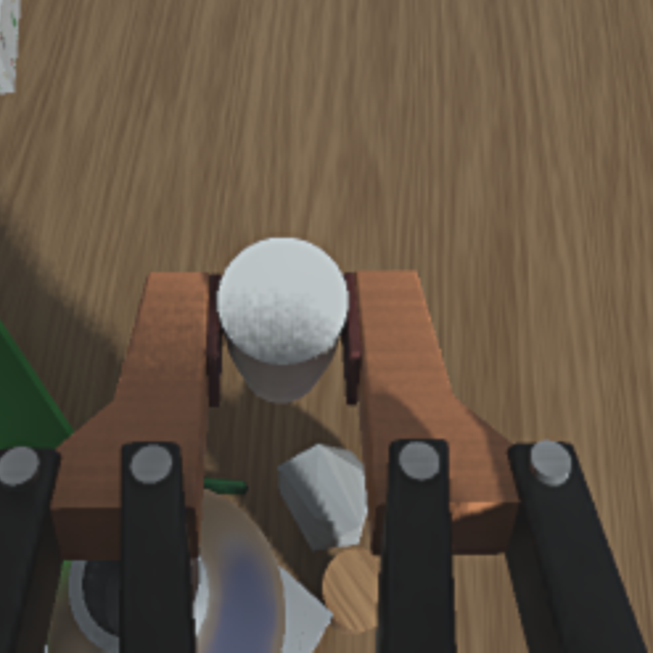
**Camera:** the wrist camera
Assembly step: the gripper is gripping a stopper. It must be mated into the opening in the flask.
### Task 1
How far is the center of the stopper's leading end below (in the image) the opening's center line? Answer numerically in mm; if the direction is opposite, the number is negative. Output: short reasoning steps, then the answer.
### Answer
Leading end at (281, 360), opening at (134, 577)
Gap along the axis ≈ 33.9 mm
Pushed straight in, it lands at (279, 417)
Its miss has a component of 160.3 px up in the image
Scale that way ≈ 6.12 px/mm
Offset = 160.3 / 6.12 = 26.2 mm
Answer: -26.2

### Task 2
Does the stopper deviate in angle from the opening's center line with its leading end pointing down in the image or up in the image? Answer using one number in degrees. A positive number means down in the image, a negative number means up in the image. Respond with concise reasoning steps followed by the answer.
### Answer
Leading end at (281, 360)
20 mm back along its center line: (282, 317)
If it were straight, that would be at (282, 317)
The difference has a component of 0.0 px down in the image
At about 6.92 px/mm, that's 0.0 / 6.92 = 0.0 mm
Its back end leans asin(0.0 / 20) = 0° that way
Answer: 0

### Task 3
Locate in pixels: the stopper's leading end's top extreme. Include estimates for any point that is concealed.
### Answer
(281, 320)

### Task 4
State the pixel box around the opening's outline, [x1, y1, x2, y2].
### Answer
[82, 519, 186, 638]
